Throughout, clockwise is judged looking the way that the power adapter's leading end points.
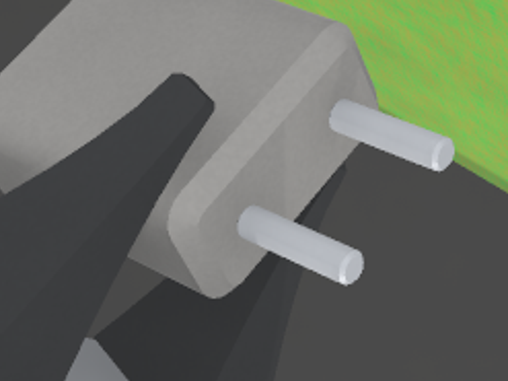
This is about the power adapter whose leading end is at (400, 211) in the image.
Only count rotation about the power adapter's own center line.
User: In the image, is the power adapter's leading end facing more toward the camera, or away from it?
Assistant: toward
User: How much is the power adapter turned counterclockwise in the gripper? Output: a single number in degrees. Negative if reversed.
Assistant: 27
